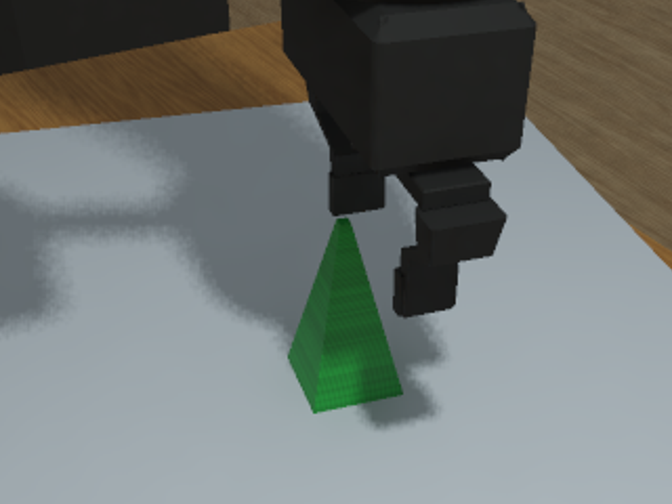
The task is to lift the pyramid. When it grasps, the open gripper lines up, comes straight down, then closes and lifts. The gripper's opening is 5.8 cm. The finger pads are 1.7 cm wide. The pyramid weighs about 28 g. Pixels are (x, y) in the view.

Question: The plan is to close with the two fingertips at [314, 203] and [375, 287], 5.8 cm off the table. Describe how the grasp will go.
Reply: It's held firmly, and lifts cleanly.
